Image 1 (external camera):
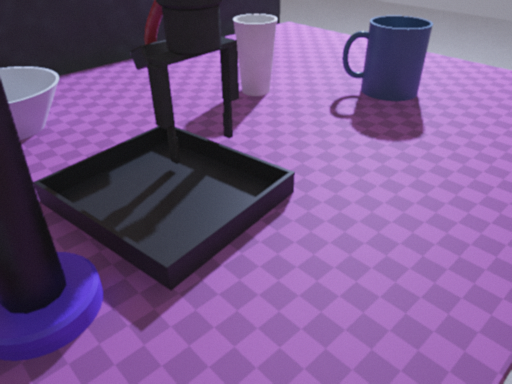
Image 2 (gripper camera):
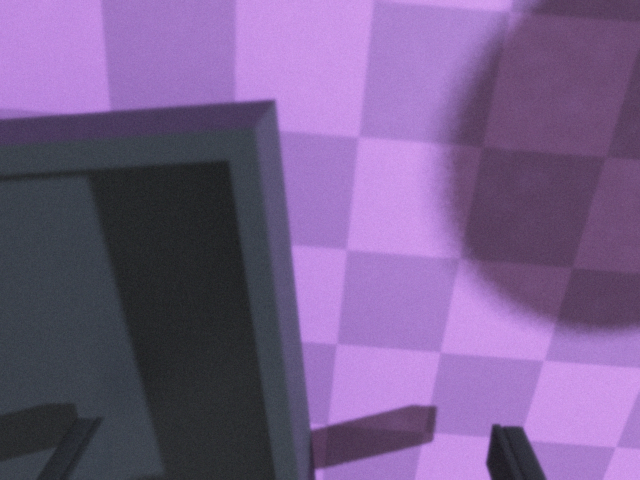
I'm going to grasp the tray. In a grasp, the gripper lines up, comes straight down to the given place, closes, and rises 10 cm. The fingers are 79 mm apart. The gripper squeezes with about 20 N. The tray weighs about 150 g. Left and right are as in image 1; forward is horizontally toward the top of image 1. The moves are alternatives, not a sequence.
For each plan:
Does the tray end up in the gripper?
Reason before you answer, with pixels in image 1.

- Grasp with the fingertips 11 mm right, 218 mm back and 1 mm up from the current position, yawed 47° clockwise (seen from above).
Open fingertips: (138, 281) and (239, 280)
Their height above the table: 12 mm
Way in: clear.
The fingers overlap it by 14 mm from their tips.
They only catch its edge, so the first finger pushes it aside.
Answer: No

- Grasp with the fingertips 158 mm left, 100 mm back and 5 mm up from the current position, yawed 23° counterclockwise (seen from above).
Open fingertips: (5, 215) and (63, 173)
Their height above the table: 16 mm
Way in: clear.
The fingers overlap it by 10 mm from their tips.
They meet a corner or a slope.
That's too steep for friction to hold.
Answer: No

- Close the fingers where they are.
Open fingertips: (178, 161) and (226, 137)
Their height above the table: 11 mm
Way in: clear.
The fingers overlap it by 15 mm from their tips.
Width at the pads: 4 mm
Once gripped, the pads press on it head-on.
Weight: about 150 g
Center of mass: (168, 192), 91 mm horizontally from the middle of where it's gripped
The pads can hold that.
Answer: Yes

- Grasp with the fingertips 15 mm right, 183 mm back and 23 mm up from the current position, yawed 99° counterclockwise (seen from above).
Open fingertips: (161, 214) and (235, 247)
Their height above the table: 33 mm
Way in: clear.
Between the pads: nothing. They close 7 mm short of it.
Answer: No

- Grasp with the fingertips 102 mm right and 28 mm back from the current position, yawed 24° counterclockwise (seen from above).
Open fingertips: (280, 177) and (296, 144)
Their height above the table: 11 mm
Way in: a finger hits the tray at (275, 164).
Answer: No

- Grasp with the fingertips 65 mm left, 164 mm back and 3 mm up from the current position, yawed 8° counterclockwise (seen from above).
Open fingertips: (73, 260) and (144, 211)
Their height above the table: 14 mm
Way in: clear.
The fingers overlap it by 12 mm from their tips.
Width at the pads: 4 mm
Once gripped, the pads press on it head-on.
Weight: about 150 g
Center of mass: (168, 192), 88 mm horizontally from the middle of where it's gripped
The pads can hold that.
Answer: Yes
